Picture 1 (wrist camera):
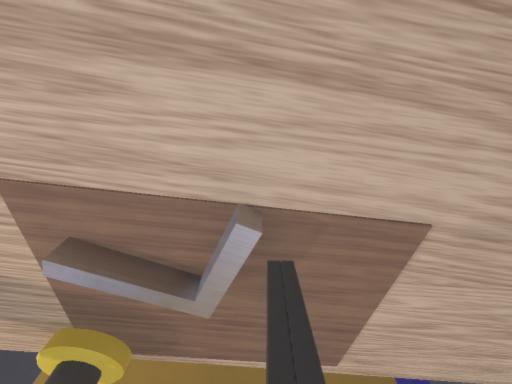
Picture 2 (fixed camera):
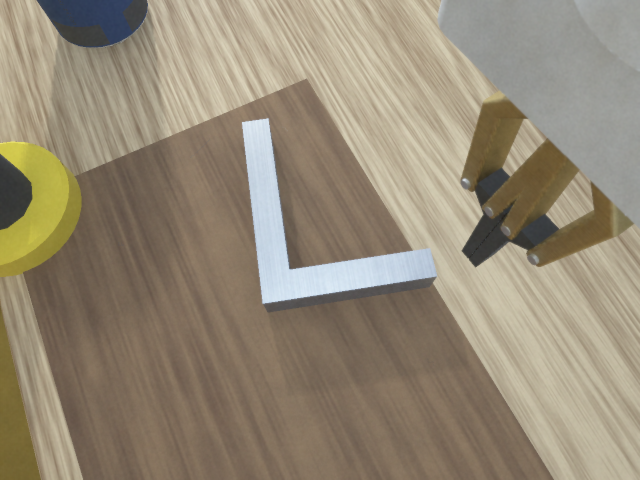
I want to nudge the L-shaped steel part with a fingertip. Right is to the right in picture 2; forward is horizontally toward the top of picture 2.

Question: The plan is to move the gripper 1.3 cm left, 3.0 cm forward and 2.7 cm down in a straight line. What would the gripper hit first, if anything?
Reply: Nothing
